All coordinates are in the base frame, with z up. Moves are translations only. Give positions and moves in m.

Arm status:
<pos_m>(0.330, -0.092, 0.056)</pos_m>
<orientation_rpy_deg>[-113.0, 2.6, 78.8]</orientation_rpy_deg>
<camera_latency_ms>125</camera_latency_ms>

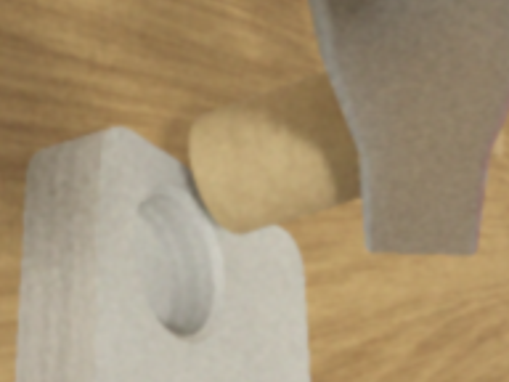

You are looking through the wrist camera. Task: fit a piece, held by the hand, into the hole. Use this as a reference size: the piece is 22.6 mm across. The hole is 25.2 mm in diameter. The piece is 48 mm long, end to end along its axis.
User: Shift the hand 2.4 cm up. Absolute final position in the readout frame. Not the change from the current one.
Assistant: (0.330, -0.092, 0.080)
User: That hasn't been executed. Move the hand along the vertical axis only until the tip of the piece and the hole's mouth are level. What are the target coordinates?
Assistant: (0.330, -0.092, 0.049)
